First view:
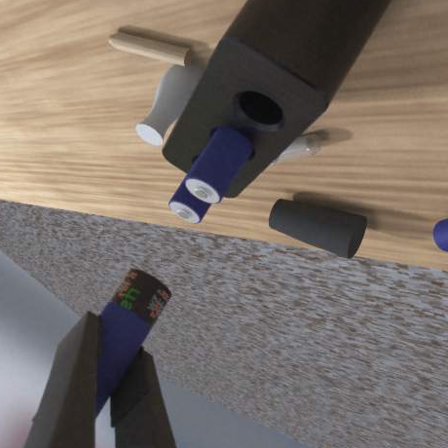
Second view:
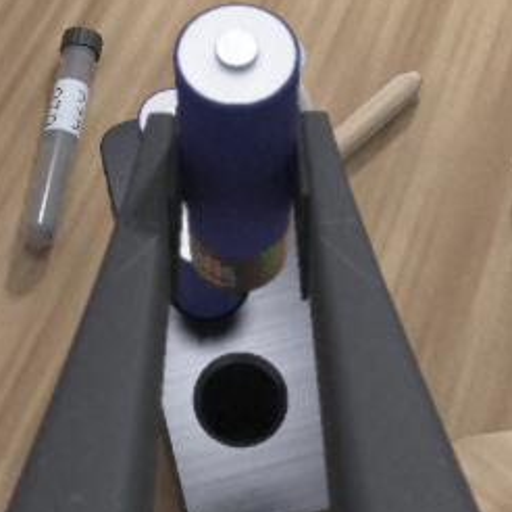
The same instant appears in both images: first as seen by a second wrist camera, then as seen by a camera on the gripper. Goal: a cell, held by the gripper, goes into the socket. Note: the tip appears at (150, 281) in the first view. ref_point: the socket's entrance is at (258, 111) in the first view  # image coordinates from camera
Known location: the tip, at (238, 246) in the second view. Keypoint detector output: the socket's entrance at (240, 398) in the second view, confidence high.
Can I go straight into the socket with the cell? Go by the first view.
Yes. It's lined up and straight, so slide it straight in.
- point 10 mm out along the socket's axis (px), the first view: (242, 136)
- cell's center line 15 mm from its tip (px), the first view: (122, 325)
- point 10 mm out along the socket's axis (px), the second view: (240, 379)
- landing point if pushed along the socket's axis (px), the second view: (240, 398)
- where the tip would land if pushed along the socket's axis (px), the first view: (258, 111)

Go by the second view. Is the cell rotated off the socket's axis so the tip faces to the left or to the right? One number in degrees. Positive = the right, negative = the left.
0

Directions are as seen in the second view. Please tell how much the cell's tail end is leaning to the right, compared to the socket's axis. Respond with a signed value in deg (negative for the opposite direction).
0
